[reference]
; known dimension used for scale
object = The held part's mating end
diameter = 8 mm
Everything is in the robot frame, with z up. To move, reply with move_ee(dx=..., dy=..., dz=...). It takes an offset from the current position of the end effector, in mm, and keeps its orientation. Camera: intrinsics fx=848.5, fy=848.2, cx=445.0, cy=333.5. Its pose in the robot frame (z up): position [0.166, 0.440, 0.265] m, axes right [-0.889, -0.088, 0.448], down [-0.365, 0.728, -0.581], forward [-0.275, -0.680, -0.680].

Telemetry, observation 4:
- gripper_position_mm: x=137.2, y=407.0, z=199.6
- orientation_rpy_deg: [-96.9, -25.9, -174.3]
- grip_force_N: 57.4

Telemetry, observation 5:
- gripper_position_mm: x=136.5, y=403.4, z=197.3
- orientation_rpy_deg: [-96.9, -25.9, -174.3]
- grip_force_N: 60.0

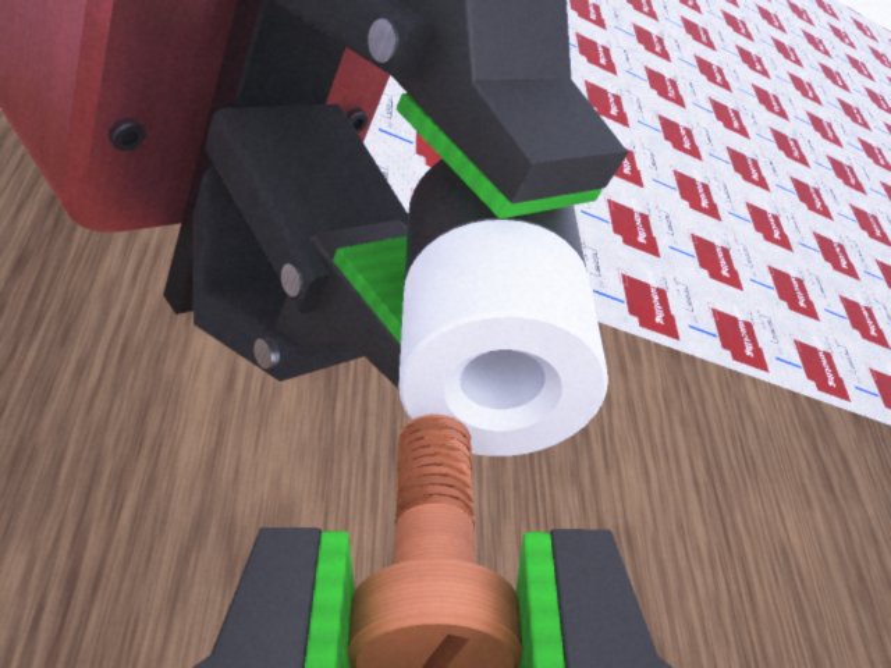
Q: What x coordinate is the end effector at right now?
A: 136.5 mm
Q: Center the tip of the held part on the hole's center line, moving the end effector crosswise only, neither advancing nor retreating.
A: move_ee(dx=-3.3, dy=-1.2, dz=9.3)
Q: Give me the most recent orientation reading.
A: [-96.9, -25.9, -174.3]
